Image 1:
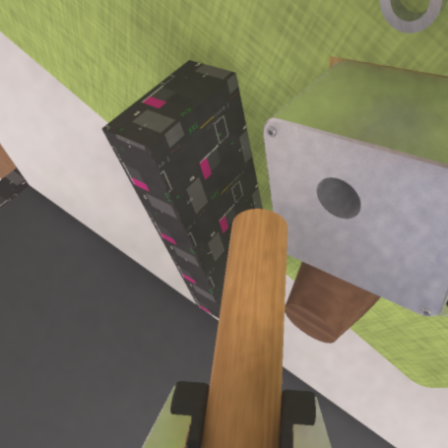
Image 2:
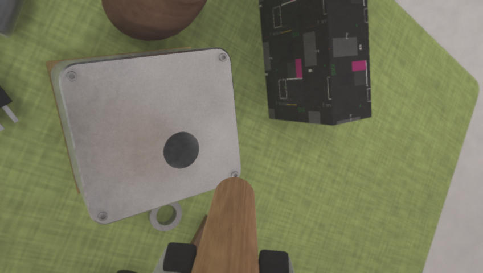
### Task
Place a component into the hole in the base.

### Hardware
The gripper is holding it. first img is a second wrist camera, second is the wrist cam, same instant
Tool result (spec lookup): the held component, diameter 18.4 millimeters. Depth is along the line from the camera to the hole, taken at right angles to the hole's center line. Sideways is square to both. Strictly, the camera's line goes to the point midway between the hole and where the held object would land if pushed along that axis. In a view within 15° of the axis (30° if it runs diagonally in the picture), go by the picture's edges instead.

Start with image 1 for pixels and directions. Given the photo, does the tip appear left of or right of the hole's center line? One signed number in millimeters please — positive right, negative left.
-14.0

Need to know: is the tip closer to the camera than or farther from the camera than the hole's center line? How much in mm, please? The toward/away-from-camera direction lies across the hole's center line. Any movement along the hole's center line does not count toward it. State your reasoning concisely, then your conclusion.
Image 1: tip at (260, 227), hole at (338, 198)
Image 2: tip at (234, 196), hole at (181, 150)
Let g be the gap along the axis, d the offset away from image 1's camera, and s the offset to the right in image 1
s ≈ -14.0 mm
In image 1 it looks 23.3 mm out along the axis: 0.74 g + 0.67 d + 0.04 s = 23.3
In image 2 it looks 5.5 mm across the axis (down is positive): -0.98 d + 0.19 s = 5.5
Solving: g = 39.8 mm, d = -8.3 mm
Final answer: 8.3 mm closer

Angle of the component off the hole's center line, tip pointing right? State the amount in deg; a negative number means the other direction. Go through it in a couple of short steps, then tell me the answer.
Tip at (260, 227)
50 mm back along its center line: (246, 376)
If it were straight, that would be at (151, 340)
The difference has a component of 93.7 px right
At about 3.75 px/mm, that's 93.7 / 3.75 = 25.0 mm
Its tail end leans asin(25.0 / 50) = 30° that way, so its tip points left
Final answer: -30
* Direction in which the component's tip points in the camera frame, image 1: [0.07, -0.82, 0.57]
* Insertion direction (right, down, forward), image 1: [0.58, -0.65, 0.49]
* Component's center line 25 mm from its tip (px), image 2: (231, 219)
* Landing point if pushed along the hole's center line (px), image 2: (198, 172)
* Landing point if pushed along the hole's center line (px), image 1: (321, 163)
